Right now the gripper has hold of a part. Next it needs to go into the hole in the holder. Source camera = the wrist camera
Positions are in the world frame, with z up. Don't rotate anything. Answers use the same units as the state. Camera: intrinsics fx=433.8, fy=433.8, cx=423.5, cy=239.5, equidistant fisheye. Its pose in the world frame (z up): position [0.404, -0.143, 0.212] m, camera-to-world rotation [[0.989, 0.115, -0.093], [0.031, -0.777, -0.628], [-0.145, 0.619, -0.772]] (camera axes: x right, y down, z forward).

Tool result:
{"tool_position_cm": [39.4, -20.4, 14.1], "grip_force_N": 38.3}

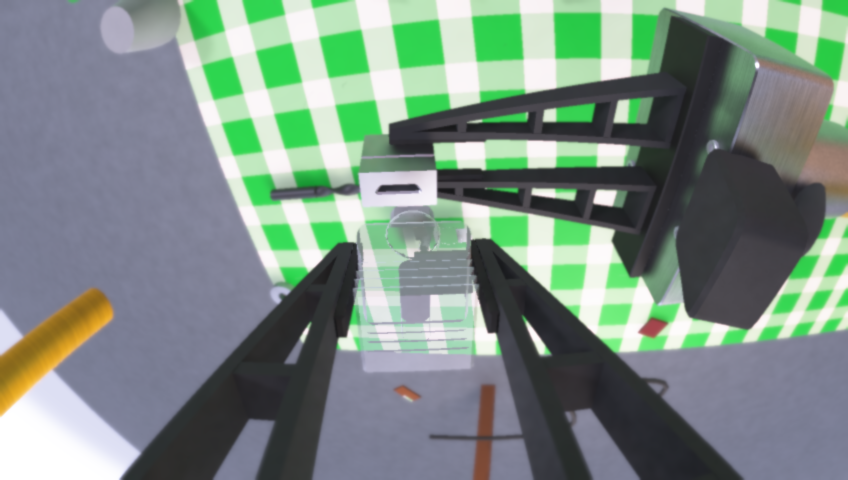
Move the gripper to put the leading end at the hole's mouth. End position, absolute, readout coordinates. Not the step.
[38.9, -20.2, 13.5]

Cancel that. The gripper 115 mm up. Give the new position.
[39.4, -20.4, 25.6]

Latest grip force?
38.3 N
